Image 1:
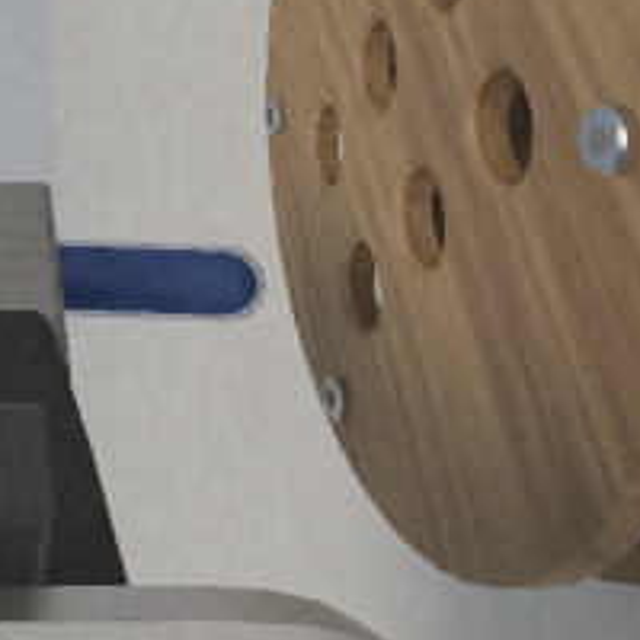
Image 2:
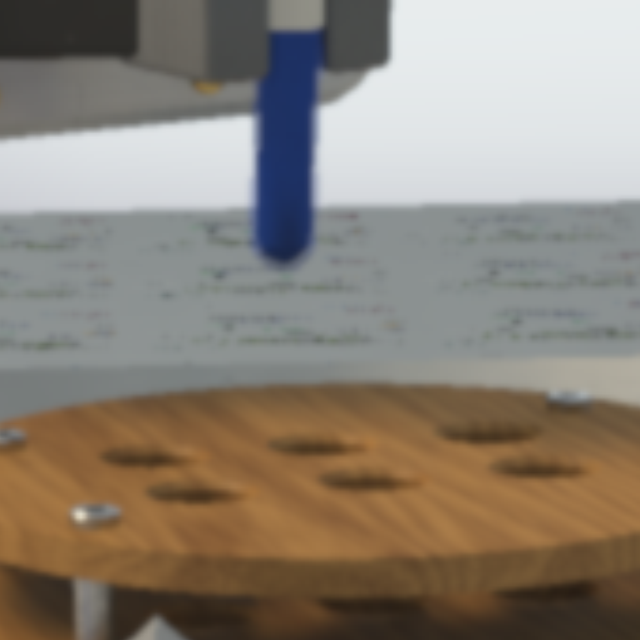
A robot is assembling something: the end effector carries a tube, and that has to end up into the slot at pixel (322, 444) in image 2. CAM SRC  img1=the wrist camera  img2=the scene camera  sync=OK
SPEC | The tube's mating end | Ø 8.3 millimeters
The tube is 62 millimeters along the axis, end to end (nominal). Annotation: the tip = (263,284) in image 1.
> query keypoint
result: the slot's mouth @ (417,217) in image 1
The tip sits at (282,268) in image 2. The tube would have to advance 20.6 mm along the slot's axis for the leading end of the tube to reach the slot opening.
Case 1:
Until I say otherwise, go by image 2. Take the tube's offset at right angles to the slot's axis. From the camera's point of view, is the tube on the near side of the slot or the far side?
The far side.
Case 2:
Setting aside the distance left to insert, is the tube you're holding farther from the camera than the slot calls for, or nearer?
Farther
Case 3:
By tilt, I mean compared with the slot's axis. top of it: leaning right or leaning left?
right
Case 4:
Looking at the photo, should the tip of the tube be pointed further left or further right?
It should be pointed further right.
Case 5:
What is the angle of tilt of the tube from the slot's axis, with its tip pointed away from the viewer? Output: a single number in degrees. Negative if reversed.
3
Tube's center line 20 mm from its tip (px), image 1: (84,278)
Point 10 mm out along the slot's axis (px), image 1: (333,218)
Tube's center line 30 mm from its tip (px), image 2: (288,29)
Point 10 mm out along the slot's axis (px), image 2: (322,364)
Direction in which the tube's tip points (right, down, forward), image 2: [-0.01, 0.94, 0.33]
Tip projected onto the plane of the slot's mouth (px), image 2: (283,431)
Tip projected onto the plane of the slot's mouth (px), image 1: (447,282)
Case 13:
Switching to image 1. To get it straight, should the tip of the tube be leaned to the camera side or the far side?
Lean it 2° to the far side.
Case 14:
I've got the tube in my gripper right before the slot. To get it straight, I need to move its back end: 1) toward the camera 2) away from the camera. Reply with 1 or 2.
1
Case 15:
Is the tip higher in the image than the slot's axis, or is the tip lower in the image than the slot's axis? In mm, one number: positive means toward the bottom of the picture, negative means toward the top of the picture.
7.4
